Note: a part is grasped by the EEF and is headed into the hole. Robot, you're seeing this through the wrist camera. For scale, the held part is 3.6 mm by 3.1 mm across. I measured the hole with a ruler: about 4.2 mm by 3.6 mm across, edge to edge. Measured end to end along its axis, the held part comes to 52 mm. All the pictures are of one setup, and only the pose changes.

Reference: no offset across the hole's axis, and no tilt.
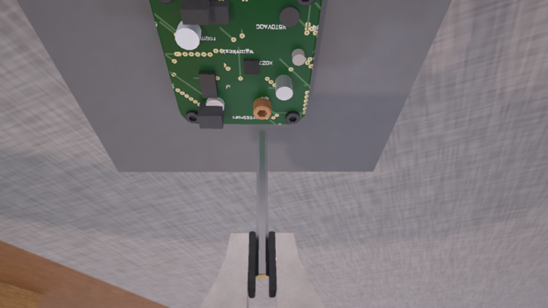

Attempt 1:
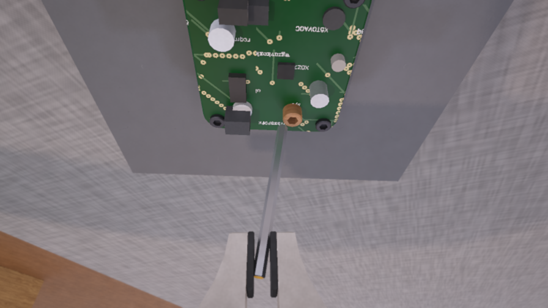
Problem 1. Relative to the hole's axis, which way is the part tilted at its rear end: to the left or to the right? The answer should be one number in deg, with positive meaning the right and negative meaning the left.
-8

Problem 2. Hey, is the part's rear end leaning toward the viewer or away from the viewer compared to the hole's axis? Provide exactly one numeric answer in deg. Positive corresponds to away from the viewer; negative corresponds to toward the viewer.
4
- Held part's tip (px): (282, 126)
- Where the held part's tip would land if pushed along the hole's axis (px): (282, 121)
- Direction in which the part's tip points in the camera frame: [0.14, -0.82, 0.56]

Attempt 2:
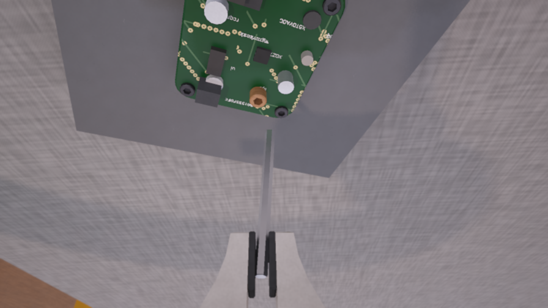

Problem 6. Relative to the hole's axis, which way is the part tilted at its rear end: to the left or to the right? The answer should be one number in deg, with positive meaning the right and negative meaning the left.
-4

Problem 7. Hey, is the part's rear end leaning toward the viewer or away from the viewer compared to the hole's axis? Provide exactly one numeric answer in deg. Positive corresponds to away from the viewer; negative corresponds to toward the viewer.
1
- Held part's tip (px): (270, 132)
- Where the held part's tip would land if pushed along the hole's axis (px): (269, 98)
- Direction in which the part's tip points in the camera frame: [0.04, -0.77, 0.63]

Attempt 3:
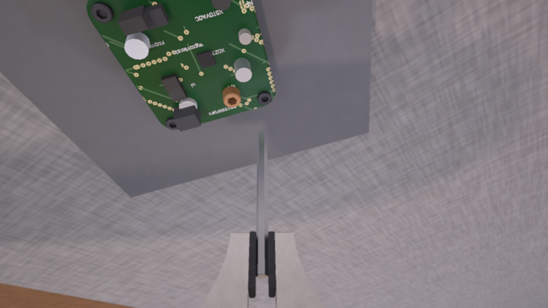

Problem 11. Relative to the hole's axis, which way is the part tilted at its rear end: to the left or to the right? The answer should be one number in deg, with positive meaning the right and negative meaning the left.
-8

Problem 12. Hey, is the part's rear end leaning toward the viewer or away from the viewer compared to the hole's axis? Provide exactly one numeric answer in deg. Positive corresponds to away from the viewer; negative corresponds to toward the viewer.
2
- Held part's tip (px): (262, 132)
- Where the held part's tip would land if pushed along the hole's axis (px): (255, 100)
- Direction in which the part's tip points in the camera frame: [-0.03, -0.77, 0.64]

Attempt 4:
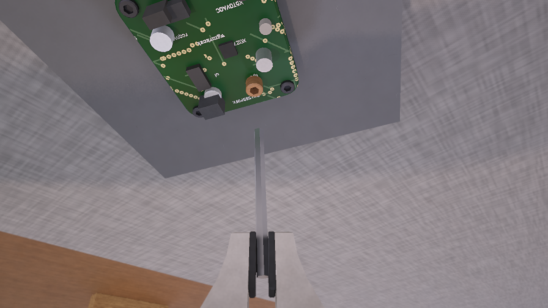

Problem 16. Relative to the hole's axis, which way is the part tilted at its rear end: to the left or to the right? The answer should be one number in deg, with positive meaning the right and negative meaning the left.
-1

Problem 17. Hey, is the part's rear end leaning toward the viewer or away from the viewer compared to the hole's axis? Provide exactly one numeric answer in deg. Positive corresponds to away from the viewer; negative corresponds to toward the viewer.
1
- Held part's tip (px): (258, 130)
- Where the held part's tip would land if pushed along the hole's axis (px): (256, 91)
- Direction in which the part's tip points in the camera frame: [-0.05, -0.79, 0.62]

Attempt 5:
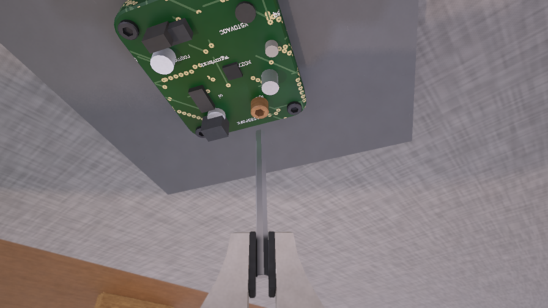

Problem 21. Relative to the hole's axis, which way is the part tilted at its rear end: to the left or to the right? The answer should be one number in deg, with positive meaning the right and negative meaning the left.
0

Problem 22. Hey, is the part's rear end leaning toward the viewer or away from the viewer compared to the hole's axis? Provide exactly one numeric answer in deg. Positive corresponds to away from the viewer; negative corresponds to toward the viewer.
0
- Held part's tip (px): (260, 132)
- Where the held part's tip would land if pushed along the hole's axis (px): (259, 112)
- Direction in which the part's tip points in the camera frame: [-0.04, -0.77, 0.63]

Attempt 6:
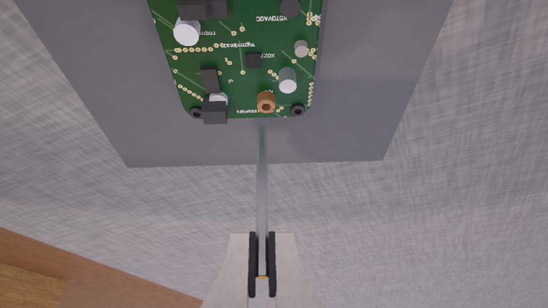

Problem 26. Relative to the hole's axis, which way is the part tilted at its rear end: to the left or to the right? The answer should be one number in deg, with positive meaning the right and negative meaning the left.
0

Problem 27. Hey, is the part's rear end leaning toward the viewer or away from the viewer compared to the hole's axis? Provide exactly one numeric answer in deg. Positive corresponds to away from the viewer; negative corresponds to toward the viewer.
1
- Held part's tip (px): (261, 127)
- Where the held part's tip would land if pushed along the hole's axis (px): (261, 107)
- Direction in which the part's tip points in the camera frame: [-0.03, -0.81, 0.59]

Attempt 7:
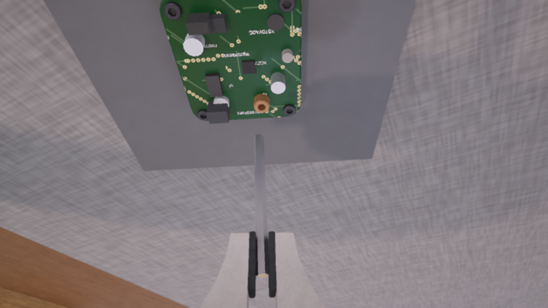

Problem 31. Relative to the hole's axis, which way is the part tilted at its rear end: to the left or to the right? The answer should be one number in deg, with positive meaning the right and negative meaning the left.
2

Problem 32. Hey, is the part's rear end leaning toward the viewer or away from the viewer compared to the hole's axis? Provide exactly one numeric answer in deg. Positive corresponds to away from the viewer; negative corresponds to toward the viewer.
-1
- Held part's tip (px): (258, 136)
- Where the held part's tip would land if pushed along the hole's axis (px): (259, 92)
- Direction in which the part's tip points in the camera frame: [-0.06, -0.73, 0.68]
